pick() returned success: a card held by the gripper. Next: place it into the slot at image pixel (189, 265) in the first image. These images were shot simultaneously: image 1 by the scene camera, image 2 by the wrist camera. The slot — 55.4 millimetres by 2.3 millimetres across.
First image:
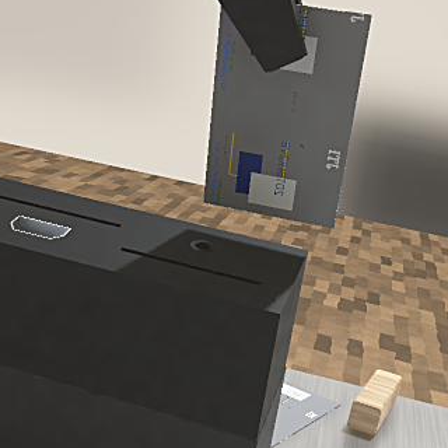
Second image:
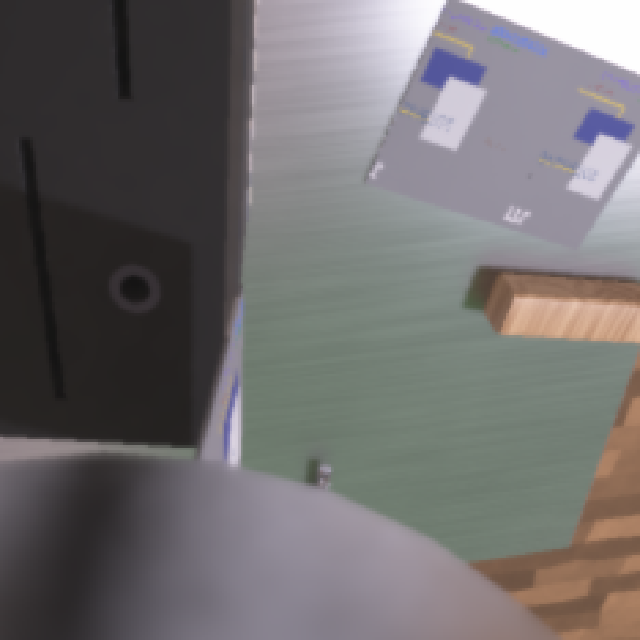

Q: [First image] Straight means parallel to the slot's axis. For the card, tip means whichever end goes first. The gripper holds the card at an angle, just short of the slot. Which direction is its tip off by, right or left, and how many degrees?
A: Right, 2 degrees

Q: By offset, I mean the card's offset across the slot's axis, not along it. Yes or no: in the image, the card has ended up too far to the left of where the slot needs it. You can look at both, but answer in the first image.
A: No

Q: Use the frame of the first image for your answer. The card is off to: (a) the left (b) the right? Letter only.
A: b

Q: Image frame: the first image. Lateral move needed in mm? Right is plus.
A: -27 mm

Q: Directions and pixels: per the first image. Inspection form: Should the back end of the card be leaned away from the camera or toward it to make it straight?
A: The back end should be leaned 4° away from the camera.

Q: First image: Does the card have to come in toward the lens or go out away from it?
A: in

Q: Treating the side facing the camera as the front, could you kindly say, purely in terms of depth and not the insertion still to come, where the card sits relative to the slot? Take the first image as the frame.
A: Behind it
